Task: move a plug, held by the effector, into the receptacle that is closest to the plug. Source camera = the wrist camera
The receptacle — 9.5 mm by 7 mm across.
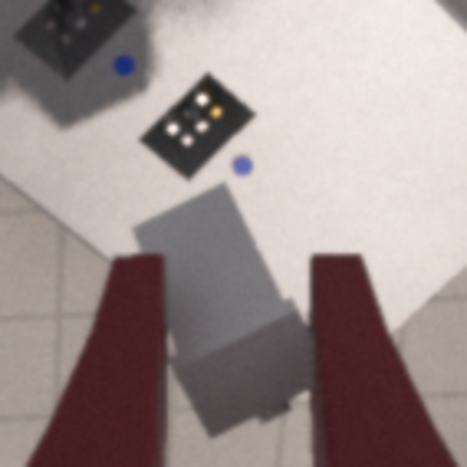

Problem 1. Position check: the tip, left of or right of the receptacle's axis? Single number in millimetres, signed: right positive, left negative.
-4

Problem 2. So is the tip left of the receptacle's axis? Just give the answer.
Yes

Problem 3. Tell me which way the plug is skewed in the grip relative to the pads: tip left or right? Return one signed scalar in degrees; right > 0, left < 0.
-12

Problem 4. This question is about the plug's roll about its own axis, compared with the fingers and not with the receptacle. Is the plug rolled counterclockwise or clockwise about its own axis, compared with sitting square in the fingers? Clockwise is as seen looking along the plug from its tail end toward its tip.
Counterclockwise

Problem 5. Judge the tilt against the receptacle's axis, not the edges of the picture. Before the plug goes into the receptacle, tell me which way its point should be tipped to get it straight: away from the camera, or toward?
Toward

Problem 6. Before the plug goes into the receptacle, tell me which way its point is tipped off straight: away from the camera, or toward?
Away

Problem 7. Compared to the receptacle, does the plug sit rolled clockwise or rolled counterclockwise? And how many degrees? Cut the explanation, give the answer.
21° clockwise

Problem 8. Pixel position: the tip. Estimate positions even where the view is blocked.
(193, 232)

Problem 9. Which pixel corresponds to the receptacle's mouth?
(197, 127)

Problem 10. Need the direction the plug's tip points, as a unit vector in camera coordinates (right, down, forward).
[-0.18, -0.42, 0.89]

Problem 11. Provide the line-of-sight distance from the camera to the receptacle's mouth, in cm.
18.0 cm

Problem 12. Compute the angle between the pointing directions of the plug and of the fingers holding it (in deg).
16

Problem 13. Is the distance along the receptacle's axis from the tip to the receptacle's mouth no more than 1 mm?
No

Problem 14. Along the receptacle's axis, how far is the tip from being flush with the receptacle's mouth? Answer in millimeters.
18 mm

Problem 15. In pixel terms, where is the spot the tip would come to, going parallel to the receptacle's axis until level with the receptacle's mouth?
(158, 141)

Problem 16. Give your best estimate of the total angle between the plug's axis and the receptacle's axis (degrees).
2
